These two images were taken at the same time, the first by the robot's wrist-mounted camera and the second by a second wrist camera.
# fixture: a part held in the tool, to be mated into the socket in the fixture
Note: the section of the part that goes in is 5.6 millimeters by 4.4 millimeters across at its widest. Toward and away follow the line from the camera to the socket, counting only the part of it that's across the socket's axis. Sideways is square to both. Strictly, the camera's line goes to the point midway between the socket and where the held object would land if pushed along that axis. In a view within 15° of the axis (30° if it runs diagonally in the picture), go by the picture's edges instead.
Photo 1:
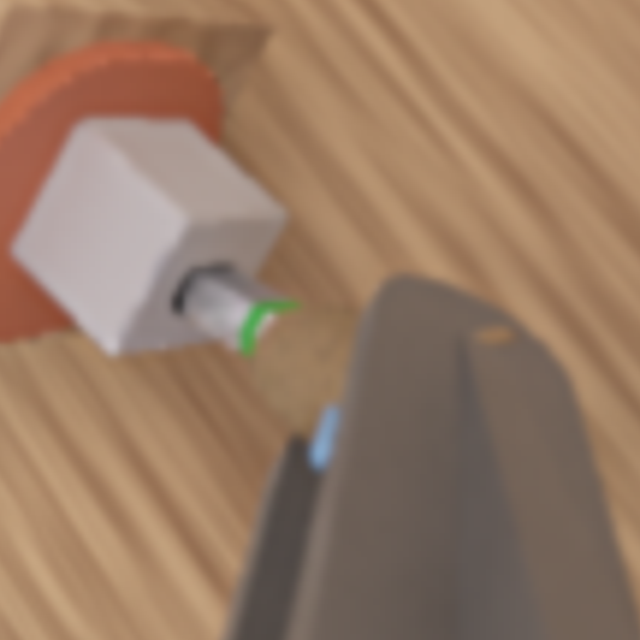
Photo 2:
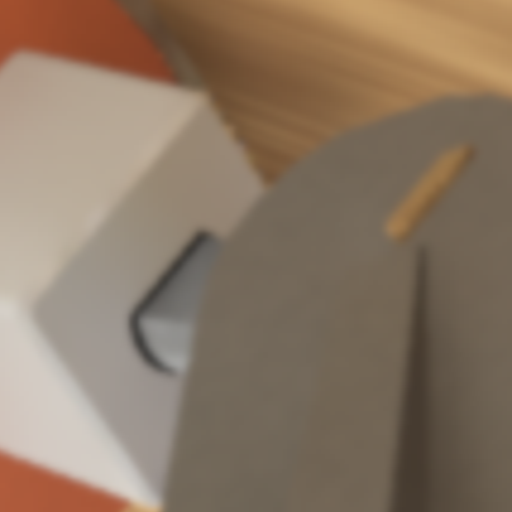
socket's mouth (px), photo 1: (203, 284)
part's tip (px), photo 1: (208, 288)
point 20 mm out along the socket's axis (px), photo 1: (381, 455)
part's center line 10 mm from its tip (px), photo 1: (304, 345)
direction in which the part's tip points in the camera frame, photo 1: [-0.78, -0.34, 0.52]
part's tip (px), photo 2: (192, 303)
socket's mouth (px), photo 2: (184, 301)
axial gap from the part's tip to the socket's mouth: 1 mm
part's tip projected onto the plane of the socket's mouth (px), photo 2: (184, 301)
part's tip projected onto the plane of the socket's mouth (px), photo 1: (203, 284)

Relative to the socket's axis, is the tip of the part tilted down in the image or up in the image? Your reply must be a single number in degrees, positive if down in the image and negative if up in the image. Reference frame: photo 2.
+5

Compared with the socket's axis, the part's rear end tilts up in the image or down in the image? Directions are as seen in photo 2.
up

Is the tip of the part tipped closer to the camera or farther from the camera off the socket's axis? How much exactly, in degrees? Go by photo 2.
farther, 12°

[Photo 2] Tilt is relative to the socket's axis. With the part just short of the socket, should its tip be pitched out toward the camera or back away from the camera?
Out toward the camera

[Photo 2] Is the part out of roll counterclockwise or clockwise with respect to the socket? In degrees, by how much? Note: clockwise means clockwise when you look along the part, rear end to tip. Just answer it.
0°

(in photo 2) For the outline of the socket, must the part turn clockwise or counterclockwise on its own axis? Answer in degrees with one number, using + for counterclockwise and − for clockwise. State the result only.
0
